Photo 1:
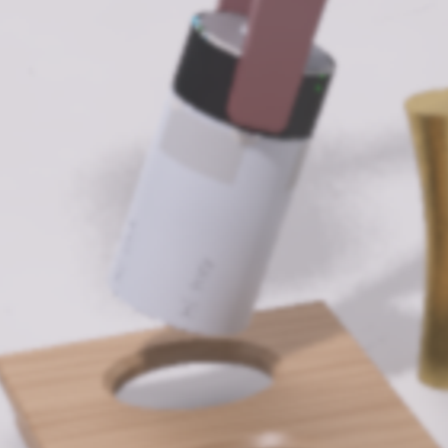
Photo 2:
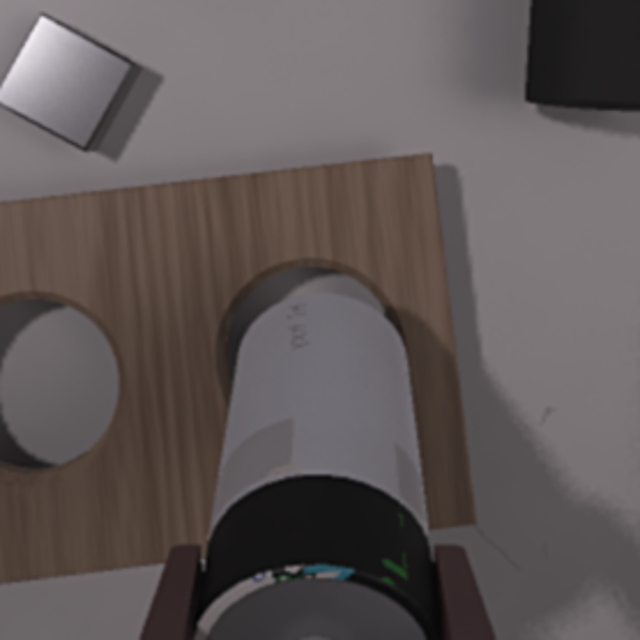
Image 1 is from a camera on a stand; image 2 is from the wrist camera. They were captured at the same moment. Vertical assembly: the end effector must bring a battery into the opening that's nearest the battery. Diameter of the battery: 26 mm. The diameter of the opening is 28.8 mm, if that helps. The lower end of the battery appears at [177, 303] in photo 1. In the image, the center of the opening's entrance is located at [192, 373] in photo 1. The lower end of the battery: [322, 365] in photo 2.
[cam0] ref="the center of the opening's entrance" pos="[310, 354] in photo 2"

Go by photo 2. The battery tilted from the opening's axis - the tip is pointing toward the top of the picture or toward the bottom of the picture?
Up
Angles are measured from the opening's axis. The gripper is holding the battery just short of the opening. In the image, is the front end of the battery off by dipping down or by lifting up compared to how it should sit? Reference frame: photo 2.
up
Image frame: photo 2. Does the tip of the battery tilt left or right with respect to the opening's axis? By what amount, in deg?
Right, 2°
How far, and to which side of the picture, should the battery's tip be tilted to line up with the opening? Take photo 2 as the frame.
2° to the left
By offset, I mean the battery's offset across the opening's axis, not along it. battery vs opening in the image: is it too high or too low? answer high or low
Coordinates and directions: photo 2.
high
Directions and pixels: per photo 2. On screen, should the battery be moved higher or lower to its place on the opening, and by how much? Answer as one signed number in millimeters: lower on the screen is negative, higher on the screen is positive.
-1 mm
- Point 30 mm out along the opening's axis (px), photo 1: [176, 212]
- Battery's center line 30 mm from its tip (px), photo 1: [229, 147]
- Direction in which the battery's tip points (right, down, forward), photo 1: [-0.34, 0.88, 0.34]
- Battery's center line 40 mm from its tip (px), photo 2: [318, 584]
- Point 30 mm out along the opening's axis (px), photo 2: [313, 405]
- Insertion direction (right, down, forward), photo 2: [-0.02, 0.07, 1.00]
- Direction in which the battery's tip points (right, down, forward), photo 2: [0.02, -0.32, 0.95]
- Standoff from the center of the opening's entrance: 13 mm
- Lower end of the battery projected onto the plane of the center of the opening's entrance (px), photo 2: [320, 347]
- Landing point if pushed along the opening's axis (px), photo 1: [184, 370]
